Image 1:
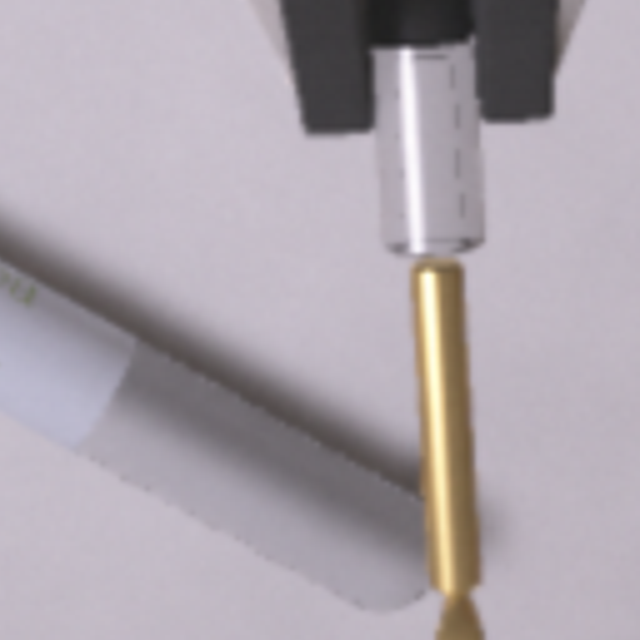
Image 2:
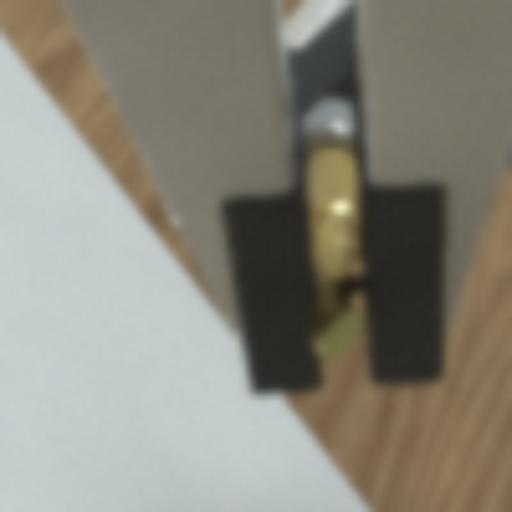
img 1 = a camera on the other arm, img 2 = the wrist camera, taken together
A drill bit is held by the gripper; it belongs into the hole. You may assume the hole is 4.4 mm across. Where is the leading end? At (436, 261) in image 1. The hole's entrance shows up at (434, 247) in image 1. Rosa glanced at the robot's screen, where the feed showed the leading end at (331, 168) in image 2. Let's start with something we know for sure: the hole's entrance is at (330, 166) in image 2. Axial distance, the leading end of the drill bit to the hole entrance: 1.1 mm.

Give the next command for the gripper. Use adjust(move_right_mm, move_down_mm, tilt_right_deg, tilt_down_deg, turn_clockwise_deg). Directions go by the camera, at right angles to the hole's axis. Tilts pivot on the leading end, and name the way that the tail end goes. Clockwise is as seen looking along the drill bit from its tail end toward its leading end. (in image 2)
adjust(-0.1, 0.0, 0, 0, 0)
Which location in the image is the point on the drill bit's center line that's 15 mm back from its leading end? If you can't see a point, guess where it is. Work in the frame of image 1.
(448, 450)
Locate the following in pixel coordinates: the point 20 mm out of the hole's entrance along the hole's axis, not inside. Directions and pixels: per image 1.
(449, 497)
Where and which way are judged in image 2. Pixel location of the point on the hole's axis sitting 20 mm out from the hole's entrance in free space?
(333, 210)
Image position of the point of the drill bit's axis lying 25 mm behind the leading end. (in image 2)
(335, 226)
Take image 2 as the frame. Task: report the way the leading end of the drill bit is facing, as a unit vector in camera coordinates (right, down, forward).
[-0.02, -0.30, 0.95]
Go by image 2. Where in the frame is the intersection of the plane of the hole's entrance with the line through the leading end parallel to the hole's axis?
(331, 166)
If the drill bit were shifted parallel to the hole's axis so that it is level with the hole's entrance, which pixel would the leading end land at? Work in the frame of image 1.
(435, 247)
